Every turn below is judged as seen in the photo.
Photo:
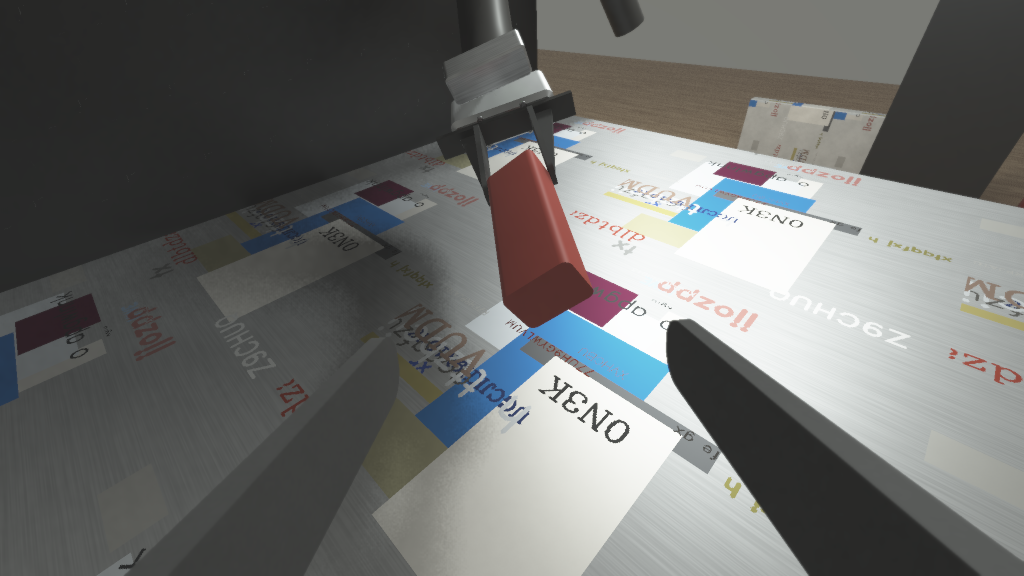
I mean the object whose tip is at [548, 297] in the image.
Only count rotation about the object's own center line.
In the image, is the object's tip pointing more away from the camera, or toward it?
Toward

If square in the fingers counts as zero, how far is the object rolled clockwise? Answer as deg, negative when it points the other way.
-19
